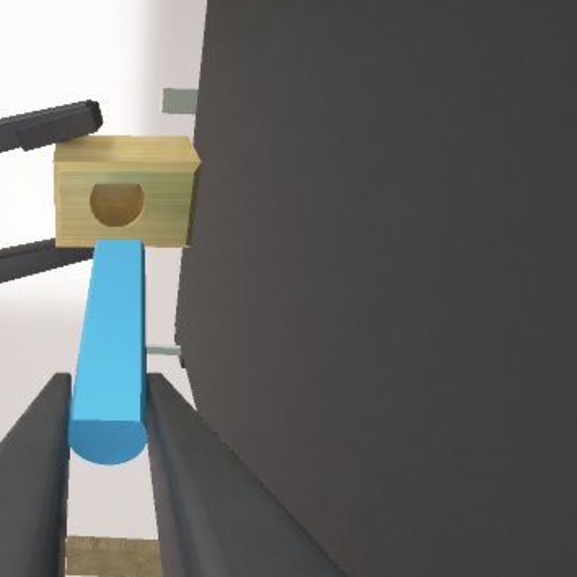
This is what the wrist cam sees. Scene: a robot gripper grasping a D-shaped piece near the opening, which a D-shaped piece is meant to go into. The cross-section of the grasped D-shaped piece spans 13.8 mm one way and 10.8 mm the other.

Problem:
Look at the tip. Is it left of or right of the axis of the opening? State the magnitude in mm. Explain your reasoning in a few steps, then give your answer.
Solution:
Tip at [119, 253], opening at [117, 201]
Gap along the axis ≈ 21.0 mm
Pushed straight in, it lands at [116, 223]
Its miss has a component of 3.0 px left
Scale that way ≈ 3.39 px/mm
Offset = 3.0 / 3.39 = 0.9 mm
Final answer: Left, 0.9 mm
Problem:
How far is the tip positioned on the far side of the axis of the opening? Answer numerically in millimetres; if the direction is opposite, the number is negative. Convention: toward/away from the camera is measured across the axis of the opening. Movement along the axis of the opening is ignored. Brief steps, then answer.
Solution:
Tip at [119, 253], opening at [117, 201]
Gap along the axis ≈ 21.0 mm
Pushed straight in, it lands at [116, 223]
Its miss has a component of 21.3 px away from the camera
Scale that way ≈ 3.3 px/mm
Offset = 21.3 / 3.3 = 6.5 mm
Final answer: 6.5
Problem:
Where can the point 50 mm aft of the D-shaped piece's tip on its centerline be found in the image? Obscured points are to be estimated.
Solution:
[111, 363]
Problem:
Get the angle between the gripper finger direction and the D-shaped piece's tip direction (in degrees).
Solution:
7°
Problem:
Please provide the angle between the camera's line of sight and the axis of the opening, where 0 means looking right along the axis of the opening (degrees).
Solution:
20°
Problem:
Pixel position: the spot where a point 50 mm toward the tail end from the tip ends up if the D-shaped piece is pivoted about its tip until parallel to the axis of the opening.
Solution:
[129, 363]
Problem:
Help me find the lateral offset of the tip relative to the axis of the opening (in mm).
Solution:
6.5 mm
